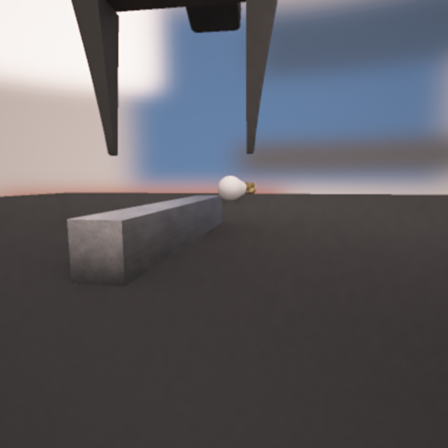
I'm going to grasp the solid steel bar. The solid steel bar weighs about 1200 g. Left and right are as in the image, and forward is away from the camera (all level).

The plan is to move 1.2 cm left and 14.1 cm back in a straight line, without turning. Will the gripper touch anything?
No.
